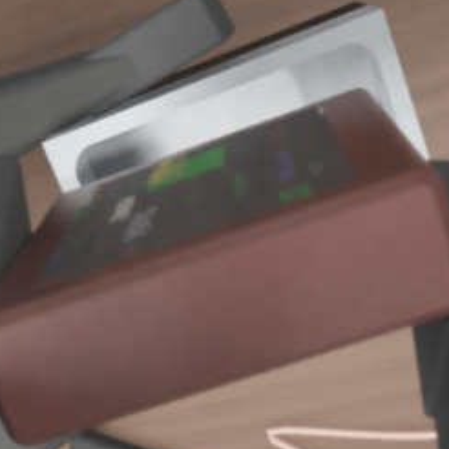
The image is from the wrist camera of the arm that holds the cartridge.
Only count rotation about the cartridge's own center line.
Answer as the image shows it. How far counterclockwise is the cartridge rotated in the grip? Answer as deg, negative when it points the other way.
20.5
